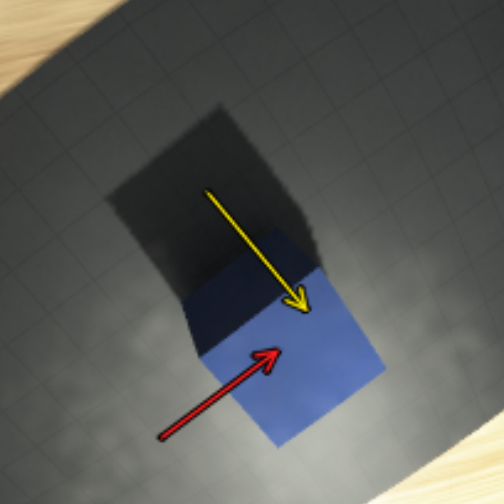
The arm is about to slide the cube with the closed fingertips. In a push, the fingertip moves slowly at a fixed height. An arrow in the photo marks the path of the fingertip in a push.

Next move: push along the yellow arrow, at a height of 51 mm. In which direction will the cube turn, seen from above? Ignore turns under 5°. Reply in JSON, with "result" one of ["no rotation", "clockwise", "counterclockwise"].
{"result": "clockwise"}
